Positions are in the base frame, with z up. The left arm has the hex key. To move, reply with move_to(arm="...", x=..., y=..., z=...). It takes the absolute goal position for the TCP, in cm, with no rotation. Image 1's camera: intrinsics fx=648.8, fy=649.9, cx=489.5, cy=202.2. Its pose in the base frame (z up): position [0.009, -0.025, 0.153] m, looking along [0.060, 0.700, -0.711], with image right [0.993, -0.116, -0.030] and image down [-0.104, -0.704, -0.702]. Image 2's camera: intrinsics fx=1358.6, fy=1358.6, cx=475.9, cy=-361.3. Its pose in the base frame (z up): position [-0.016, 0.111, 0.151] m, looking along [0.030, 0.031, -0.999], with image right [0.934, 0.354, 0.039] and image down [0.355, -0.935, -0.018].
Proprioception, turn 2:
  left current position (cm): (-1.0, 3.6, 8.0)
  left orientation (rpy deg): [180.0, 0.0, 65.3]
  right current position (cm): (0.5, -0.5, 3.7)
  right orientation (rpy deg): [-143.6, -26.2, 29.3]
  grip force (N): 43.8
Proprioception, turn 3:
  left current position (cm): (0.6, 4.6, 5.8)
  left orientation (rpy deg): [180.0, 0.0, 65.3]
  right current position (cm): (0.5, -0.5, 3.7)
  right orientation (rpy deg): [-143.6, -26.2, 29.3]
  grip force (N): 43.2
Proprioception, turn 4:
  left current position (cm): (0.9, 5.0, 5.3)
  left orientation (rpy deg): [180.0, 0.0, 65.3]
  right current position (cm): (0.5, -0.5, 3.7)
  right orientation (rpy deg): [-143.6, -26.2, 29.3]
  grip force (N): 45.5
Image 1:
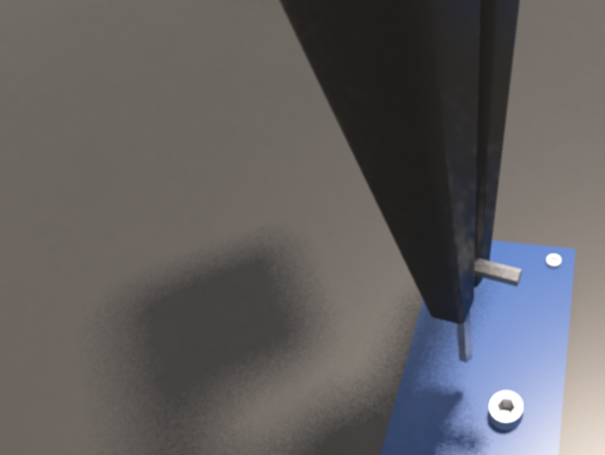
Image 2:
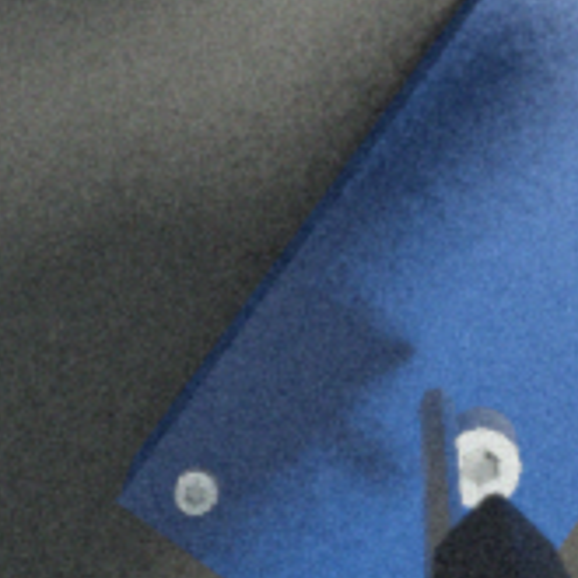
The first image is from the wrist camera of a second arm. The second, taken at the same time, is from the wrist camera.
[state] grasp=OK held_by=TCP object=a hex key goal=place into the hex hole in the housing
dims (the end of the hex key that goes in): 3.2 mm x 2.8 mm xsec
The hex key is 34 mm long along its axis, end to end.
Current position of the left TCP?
(0.9, 5.0, 5.3)

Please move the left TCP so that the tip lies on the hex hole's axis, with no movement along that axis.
move_to(arm="left", x=1.7, y=4.2, z=5.3)
